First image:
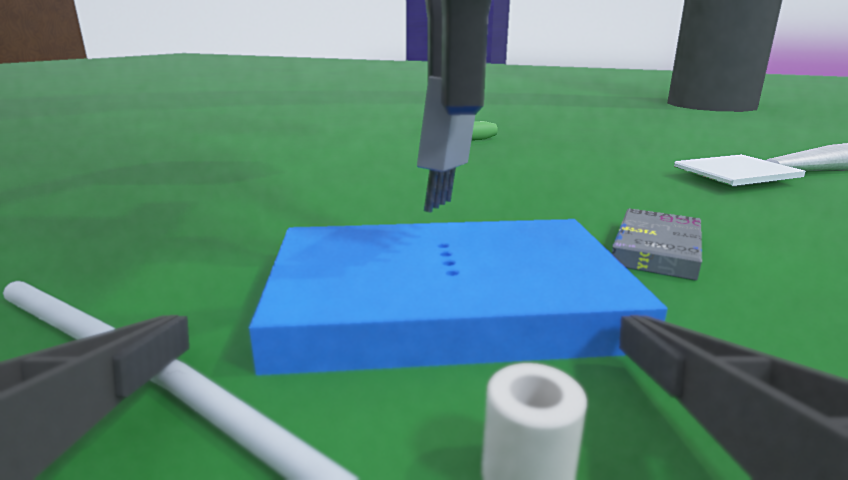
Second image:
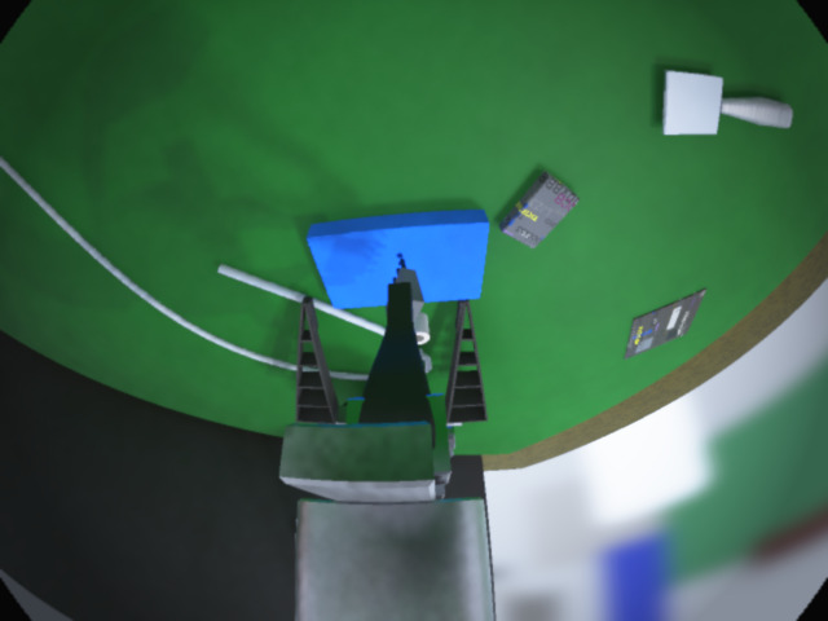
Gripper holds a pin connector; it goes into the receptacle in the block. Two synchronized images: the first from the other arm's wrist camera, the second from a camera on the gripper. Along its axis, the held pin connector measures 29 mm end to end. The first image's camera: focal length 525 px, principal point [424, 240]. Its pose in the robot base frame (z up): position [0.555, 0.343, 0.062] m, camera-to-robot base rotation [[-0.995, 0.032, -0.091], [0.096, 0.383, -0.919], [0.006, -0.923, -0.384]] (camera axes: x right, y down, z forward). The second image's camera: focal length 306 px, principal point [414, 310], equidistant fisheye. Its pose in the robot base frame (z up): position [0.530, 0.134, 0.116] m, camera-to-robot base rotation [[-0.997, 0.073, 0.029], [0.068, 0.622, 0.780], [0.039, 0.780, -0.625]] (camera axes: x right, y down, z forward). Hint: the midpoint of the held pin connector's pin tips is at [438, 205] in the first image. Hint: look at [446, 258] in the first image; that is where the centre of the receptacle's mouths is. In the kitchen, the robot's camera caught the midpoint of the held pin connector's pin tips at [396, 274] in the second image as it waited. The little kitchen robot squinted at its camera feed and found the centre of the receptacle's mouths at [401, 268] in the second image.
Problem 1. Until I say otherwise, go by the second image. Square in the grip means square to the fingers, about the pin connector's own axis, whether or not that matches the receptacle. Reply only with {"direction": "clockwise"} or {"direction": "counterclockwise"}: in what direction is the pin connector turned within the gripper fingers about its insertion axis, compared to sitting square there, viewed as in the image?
{"direction": "clockwise"}
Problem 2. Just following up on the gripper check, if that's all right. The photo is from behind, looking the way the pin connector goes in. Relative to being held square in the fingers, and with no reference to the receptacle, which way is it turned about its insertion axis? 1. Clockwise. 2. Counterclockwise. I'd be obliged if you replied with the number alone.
1
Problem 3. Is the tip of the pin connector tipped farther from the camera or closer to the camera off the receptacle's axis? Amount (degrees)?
Farther, 7°
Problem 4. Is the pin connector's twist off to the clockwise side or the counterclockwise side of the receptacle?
clockwise
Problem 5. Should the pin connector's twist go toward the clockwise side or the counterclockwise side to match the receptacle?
counterclockwise
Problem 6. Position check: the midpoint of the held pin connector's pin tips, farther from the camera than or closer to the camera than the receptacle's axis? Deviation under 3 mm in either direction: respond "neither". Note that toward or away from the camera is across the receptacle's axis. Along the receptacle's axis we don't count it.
Closer
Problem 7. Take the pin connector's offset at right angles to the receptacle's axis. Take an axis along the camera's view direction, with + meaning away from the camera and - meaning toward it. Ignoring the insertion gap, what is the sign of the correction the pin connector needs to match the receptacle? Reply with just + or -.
+
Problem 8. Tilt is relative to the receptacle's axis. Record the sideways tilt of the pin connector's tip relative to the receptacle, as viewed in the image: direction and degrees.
Left, 7°
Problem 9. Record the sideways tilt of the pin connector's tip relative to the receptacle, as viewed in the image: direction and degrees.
Left, 7°
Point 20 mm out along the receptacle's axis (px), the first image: [449, 175]
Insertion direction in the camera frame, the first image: [-0.01, 0.92, 0.38]
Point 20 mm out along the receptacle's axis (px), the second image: [401, 300]
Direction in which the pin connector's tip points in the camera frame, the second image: [-0.17, -0.70, 0.70]
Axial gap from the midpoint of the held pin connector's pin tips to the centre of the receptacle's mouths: 10.7 mm
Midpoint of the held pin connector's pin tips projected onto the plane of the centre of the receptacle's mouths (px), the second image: [396, 257]
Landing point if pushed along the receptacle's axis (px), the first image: [437, 247]
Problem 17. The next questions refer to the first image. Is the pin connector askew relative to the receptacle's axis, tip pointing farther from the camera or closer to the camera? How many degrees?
Closer, 7°
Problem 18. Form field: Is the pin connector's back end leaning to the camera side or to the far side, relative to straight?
The back end leans 7° to the far side.
